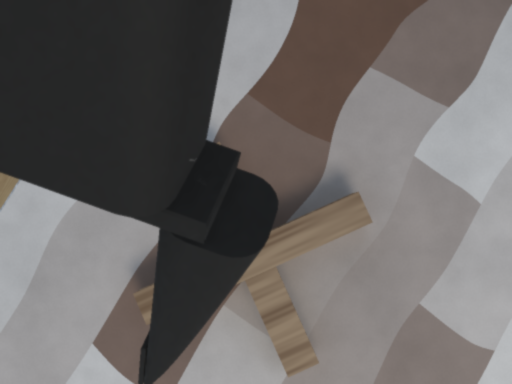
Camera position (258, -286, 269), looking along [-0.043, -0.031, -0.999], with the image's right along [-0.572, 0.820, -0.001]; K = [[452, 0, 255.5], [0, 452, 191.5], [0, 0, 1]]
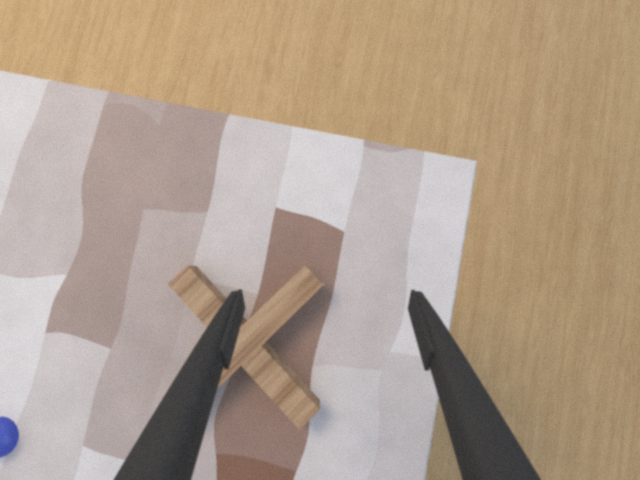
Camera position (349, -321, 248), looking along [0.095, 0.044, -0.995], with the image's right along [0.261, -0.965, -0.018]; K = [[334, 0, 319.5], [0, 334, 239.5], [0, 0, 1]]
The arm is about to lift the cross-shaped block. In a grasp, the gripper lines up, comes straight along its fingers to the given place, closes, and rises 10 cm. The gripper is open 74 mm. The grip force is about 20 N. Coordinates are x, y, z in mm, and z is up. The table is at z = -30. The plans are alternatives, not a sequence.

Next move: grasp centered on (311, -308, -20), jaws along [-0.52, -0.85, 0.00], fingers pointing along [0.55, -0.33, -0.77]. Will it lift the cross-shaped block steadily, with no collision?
Yes.

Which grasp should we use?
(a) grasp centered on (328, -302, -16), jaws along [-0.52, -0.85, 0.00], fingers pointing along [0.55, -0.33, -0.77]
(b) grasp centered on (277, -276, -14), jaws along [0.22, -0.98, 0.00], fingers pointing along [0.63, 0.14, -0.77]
(a)
